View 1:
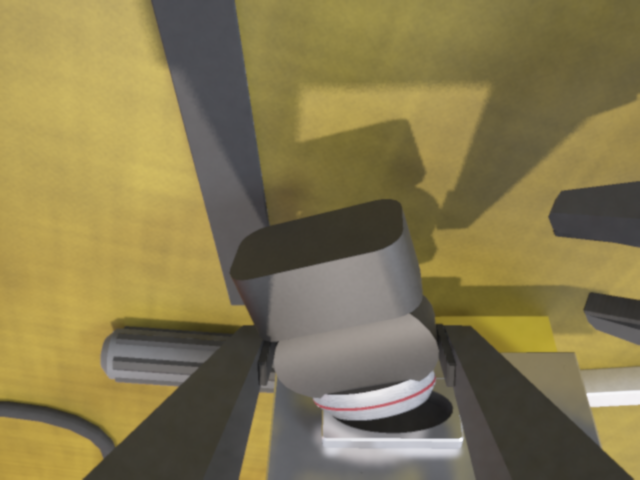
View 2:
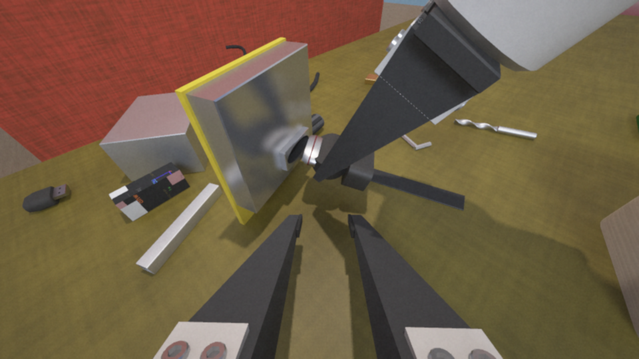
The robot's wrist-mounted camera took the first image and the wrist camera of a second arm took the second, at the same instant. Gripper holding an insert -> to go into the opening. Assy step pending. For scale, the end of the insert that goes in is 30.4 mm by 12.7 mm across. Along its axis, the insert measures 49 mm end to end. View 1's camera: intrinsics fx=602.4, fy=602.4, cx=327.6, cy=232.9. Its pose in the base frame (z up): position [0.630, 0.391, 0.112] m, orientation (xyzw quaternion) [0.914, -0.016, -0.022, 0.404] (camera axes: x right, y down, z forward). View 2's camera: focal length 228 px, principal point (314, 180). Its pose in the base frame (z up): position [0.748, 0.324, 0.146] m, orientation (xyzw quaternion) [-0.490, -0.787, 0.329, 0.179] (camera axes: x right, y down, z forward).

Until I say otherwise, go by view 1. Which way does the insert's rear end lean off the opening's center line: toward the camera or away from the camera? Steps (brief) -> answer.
Leading end at (378, 401)
30 mm back along its center line: (342, 307)
If it were straight, that would be at (380, 333)
The difference has a component of 30.5 px away from the camera
At about 3.9 px/mm, that's 30.5 / 3.9 = 7.8 mm
Its rear end leans asin(7.8 / 30) = 15° that way, so its leading end points toward the camera
=> Away
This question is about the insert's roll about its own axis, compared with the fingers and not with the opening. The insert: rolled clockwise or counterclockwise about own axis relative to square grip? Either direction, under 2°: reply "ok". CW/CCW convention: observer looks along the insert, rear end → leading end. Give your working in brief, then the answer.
Across its leading end, its midline runs from (329, 409) to (428, 393)
Square in the fingers, that would run from (329, 410) to (428, 391)
So it's rolled about 3° clockwise
=> Clockwise
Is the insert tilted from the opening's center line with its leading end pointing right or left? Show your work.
Leading end at (378, 401)
30 mm back along its center line: (342, 307)
If it were straight, that would be at (380, 333)
The difference has a component of 40.8 px left
At about 4.66 px/mm, that's 40.8 / 4.66 = 8.8 mm
Its rear end leans asin(8.8 / 30) = 17° that way, so its leading end points right
=> Right
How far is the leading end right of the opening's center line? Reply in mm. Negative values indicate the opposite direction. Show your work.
Leading end at (378, 401), opening at (390, 407)
Gap along the axis ≈ 4.3 mm
Pushed straight in, it lands at (378, 409)
Its miss has a component of 12.7 px left
Scale that way ≈ 4.02 px/mm
Offset = 12.7 / 4.02 = 3.2 mm
=> -3.2
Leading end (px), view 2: (305, 147)
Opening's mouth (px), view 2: (298, 149)
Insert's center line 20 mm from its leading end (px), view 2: (331, 155)
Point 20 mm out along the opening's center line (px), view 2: (323, 156)
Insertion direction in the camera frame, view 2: [-0.89, -0.30, 0.34]
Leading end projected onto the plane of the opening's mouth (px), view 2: (300, 146)
